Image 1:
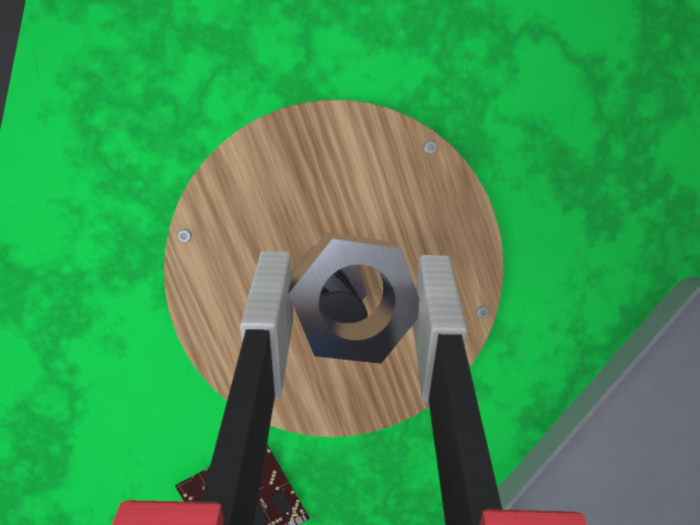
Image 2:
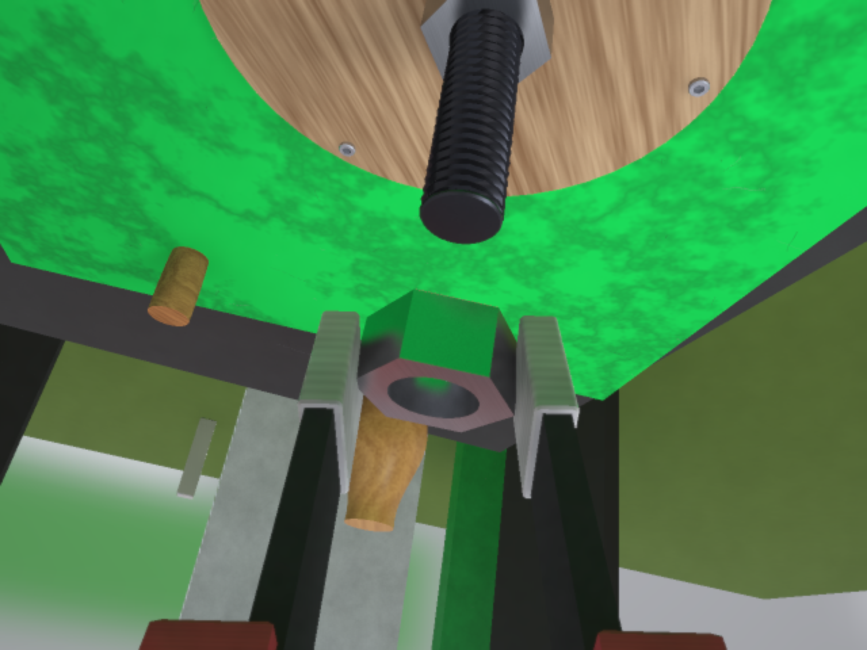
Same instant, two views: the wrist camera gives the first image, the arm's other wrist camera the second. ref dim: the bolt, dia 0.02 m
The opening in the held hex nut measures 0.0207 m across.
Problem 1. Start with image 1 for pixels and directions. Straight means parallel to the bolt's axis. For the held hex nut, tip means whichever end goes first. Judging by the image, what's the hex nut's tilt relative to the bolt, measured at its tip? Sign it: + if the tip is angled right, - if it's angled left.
-2°
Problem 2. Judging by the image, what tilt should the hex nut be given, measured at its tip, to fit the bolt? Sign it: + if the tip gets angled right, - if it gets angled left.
2°
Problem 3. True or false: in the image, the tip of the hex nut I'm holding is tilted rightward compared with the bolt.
False
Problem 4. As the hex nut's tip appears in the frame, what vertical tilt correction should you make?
Tip tilted down
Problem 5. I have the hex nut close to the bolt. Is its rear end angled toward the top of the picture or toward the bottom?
Bottom
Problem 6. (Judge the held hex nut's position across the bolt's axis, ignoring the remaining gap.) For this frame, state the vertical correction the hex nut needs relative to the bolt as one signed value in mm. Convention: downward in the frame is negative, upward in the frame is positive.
-14.0 mm
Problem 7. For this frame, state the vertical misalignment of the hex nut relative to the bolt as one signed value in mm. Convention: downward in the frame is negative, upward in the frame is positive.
+14.0 mm
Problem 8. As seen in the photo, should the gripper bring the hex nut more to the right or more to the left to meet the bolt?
It should bring it more to the left.
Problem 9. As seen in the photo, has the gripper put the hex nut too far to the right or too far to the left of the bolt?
It has put it too far to the right.
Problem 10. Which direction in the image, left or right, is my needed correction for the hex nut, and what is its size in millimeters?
Left, 0.9 mm
